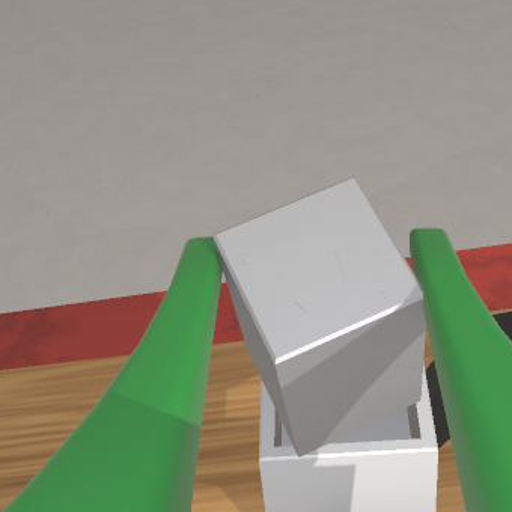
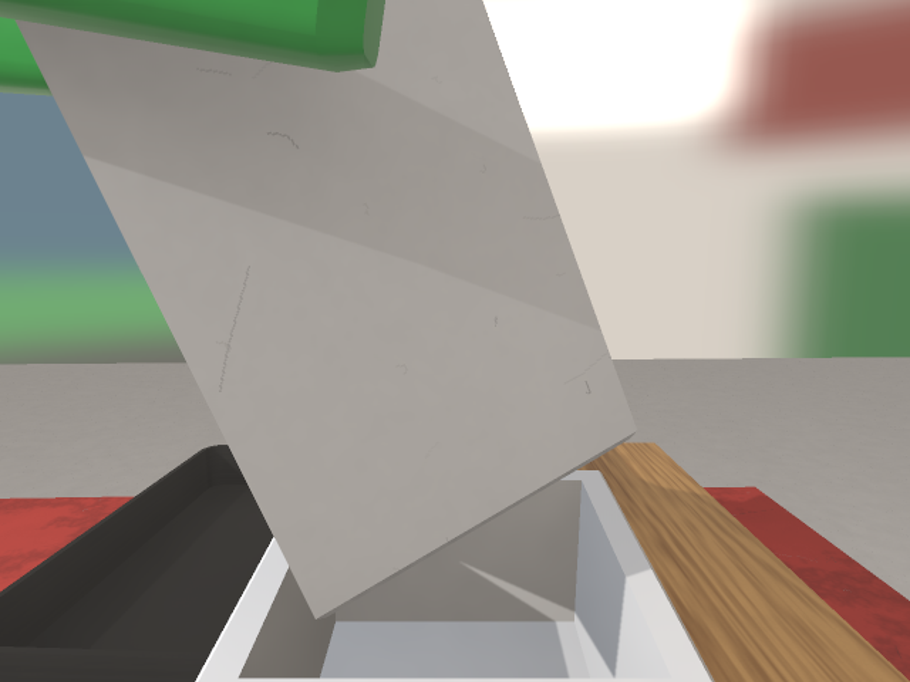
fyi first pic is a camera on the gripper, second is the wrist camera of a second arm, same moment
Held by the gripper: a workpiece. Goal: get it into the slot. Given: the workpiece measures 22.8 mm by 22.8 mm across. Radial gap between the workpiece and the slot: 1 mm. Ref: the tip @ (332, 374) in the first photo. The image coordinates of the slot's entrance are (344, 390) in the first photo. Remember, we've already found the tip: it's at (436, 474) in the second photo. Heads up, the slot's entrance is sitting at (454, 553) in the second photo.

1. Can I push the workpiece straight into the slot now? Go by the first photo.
Not yet. Tilt the workpiece's tail end 22 degrees away from the camera, pivoting on its tip. Roll it 22 degrees clockwise, as seen from its tail end. Shift the workpiece 2.0 mm right and 1.5 mm away from the camera. Then push it straight in.
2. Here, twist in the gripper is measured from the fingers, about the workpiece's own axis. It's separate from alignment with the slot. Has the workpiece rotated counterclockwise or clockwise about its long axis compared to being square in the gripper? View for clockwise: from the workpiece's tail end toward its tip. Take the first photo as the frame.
counterclockwise
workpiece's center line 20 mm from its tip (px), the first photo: (324, 321)
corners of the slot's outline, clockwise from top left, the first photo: (275, 347), (406, 340), (421, 438), (274, 447)
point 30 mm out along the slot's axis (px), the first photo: (338, 256)
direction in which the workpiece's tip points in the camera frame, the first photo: [0.05, 0.50, 0.87]
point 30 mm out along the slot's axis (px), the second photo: (454, 148)
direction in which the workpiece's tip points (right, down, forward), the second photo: [0.37, 0.91, 0.18]
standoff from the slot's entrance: 5.6 mm
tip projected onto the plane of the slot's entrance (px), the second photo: (436, 538)
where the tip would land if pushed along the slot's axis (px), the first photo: (333, 397)
